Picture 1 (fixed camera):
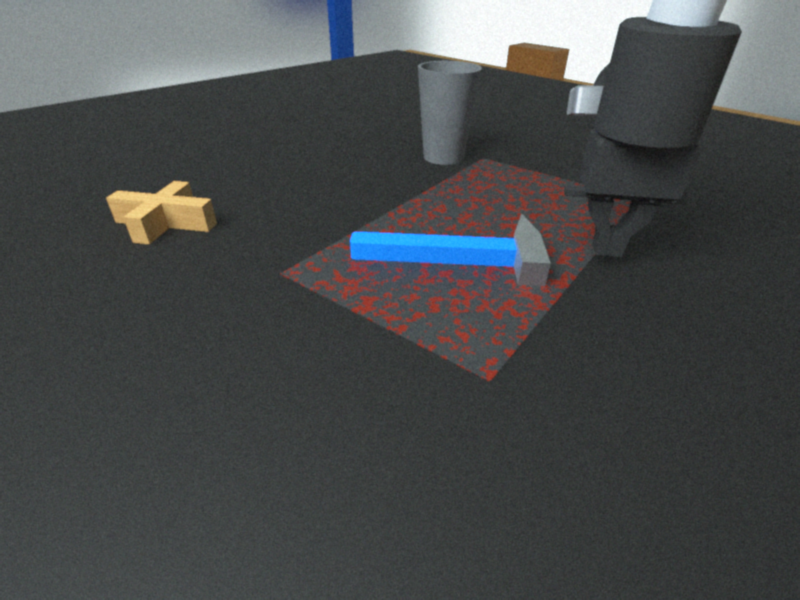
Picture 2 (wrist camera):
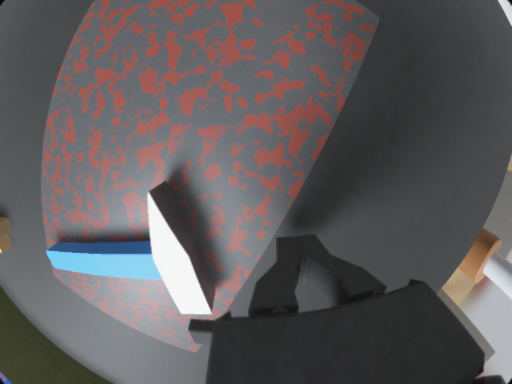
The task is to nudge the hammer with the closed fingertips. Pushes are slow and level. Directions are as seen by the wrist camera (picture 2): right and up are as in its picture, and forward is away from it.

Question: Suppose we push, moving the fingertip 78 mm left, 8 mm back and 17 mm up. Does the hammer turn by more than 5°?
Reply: Yes
